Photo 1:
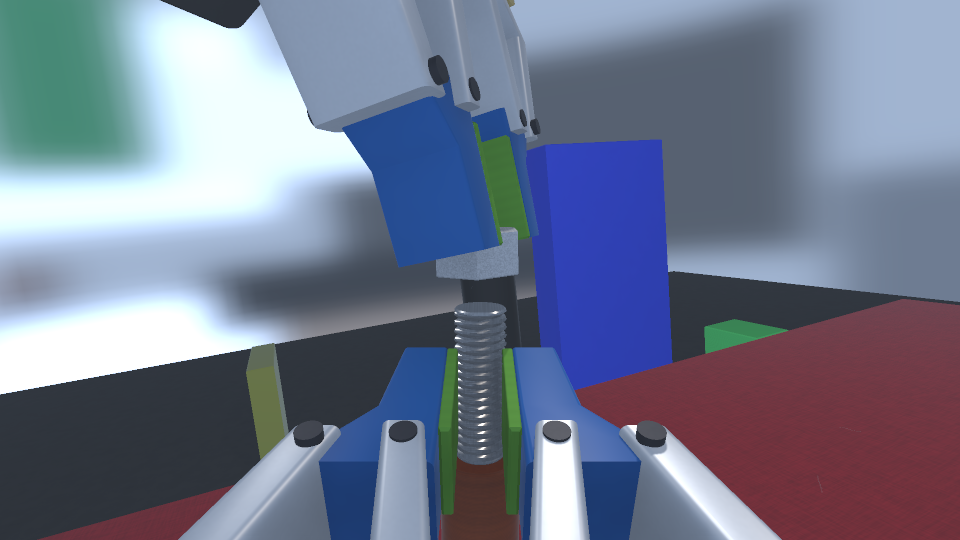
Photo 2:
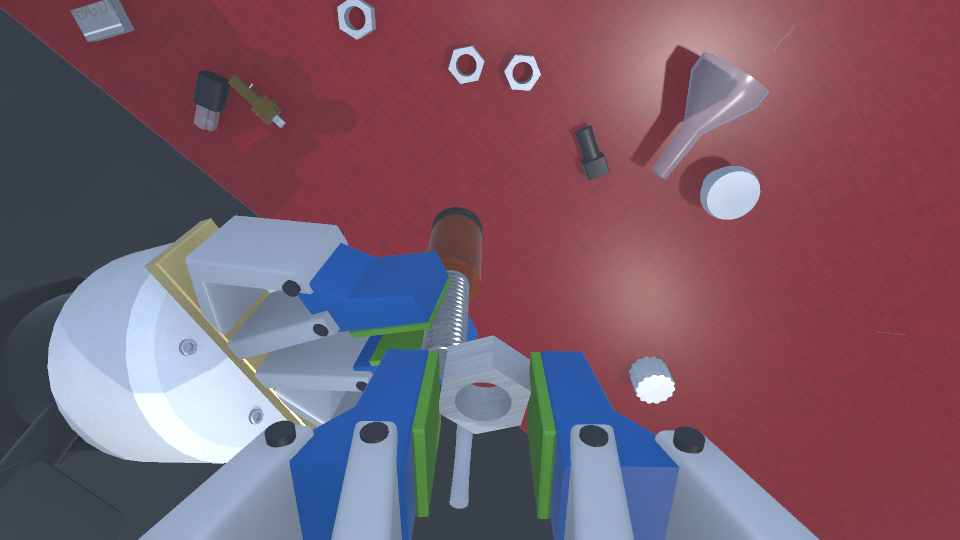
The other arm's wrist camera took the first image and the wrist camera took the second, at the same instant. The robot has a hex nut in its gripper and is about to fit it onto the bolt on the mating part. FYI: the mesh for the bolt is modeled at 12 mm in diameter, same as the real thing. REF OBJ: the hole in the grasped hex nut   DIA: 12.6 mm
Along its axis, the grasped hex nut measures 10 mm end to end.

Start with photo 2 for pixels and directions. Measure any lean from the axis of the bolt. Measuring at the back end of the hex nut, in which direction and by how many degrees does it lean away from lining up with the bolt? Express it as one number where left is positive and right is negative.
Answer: +2°
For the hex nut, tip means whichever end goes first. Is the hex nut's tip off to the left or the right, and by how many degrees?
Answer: The right, 2°
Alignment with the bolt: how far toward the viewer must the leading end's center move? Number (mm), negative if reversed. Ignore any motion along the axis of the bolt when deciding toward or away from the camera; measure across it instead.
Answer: -6
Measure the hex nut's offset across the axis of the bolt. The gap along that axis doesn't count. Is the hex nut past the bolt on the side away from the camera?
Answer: No
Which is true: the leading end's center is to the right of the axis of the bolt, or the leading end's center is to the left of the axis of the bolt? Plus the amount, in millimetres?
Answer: right, 11 mm
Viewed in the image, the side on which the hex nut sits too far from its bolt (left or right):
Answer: Right
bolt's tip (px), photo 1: (480, 307)
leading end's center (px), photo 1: (477, 271)
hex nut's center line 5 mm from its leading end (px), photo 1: (477, 251)
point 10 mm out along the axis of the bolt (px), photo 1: (480, 262)
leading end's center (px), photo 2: (485, 369)
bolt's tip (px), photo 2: (442, 364)
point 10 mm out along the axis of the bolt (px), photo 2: (438, 395)
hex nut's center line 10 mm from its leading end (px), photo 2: (483, 401)
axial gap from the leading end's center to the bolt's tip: 6 mm
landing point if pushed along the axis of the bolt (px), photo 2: (485, 350)
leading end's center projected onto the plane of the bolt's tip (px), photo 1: (477, 296)
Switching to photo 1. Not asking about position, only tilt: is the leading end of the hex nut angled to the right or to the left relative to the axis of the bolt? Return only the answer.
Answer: right
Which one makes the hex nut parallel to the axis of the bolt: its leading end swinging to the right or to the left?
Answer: left
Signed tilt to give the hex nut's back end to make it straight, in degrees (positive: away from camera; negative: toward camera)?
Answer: +2°
